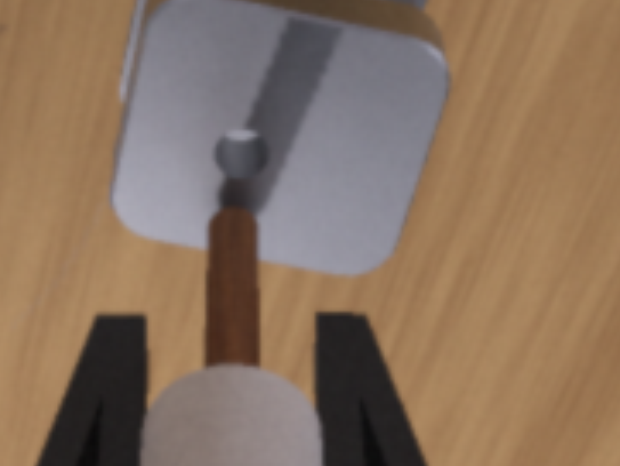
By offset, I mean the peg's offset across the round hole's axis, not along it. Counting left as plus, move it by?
-0.9 mm

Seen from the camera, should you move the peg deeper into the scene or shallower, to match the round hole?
Shallower
